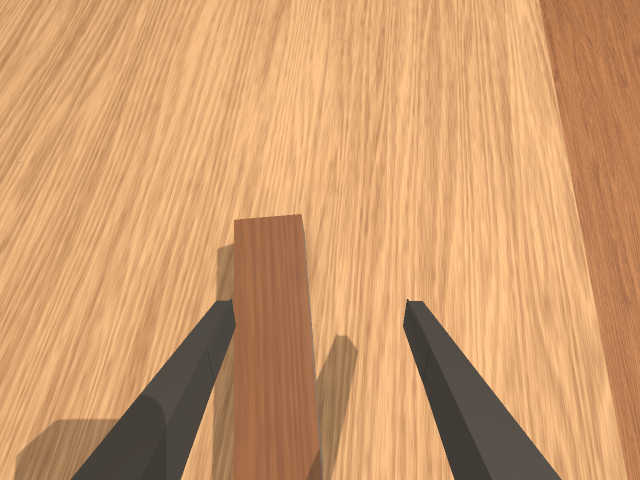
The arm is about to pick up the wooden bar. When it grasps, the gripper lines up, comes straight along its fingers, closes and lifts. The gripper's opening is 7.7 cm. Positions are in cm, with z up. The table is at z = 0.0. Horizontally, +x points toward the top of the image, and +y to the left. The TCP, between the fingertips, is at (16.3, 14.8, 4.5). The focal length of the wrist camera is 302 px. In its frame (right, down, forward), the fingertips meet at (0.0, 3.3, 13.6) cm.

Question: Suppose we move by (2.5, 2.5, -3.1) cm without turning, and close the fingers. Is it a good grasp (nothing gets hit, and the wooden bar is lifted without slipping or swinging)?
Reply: Yes.

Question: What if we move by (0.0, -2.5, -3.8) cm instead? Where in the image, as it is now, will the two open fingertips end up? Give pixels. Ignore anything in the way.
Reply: (297, 319) and (432, 319)

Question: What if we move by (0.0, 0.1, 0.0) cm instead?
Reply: (230, 312) and (401, 312)

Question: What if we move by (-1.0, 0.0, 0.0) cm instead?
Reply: (232, 335) and (406, 335)

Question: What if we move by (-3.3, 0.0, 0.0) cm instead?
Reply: (226, 393) and (412, 394)
